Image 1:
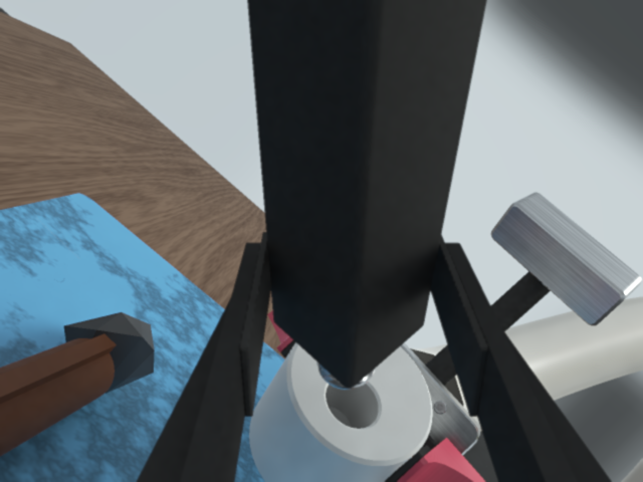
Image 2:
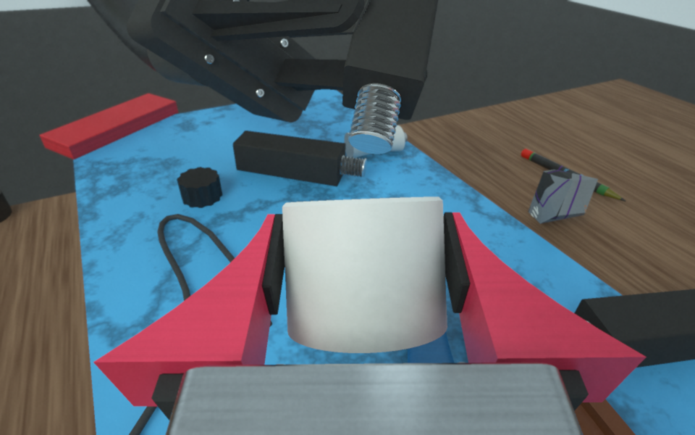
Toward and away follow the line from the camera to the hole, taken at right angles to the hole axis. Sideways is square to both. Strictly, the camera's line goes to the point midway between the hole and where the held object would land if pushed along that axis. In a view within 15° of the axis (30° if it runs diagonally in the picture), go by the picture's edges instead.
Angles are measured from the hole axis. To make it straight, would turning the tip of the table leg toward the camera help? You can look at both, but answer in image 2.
No
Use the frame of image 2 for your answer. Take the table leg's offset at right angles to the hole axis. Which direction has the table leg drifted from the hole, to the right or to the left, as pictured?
It has drifted to the right.
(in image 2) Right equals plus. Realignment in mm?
-5.3 mm
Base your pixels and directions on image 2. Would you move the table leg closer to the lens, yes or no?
Yes
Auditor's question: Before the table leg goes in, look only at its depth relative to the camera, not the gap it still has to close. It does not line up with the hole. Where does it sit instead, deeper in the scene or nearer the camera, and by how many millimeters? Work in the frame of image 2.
Deeper in the scene, 9.4 mm
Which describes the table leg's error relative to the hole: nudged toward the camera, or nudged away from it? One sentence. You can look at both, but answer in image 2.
It's nudged away from the camera.
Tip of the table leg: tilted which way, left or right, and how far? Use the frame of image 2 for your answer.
13.1° to the left
